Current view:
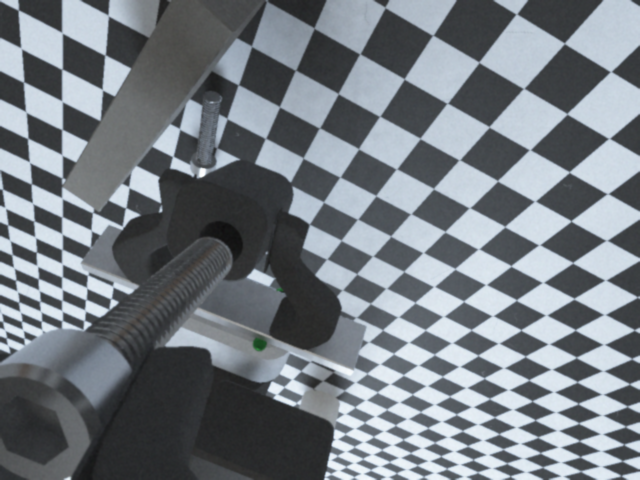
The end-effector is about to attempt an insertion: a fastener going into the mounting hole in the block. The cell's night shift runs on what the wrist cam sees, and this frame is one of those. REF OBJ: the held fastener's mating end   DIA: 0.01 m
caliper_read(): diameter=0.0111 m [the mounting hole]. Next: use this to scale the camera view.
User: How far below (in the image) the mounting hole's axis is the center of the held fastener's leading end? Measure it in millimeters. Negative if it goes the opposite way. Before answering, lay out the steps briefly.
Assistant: Tip at (211, 258), mounting hole at (220, 243)
Gap along the axis ≈ 12.3 mm
Pushed straight in, it lands at (228, 241)
Its miss has a component of 2.5 px toward the top of the picture
Scale that way ≈ 3.96 px/mm
Offset = 2.5 / 3.96 = 0.6 mm
=> -0.6

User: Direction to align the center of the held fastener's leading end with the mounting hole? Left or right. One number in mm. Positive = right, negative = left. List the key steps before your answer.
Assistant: Tip at (211, 258), mounting hole at (220, 243)
Gap along the axis ≈ 12.3 mm
Pushed straight in, it lands at (228, 241)
Its miss has a component of 8.4 px right
Scale that way ≈ 4.01 px/mm
Offset = 8.4 / 4.01 = 2.1 mm
=> -2.1

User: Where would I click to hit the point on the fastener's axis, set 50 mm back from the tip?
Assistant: (66, 396)

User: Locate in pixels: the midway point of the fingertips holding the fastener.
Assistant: (92, 362)

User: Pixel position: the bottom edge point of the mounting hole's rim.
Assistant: (222, 264)

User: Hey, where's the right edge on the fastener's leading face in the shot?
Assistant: (232, 259)

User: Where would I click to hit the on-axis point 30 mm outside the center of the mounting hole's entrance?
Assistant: (167, 292)

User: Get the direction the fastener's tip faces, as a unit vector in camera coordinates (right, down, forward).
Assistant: [0.13, -0.30, 0.95]

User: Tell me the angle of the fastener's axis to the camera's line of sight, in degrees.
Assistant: 28 degrees
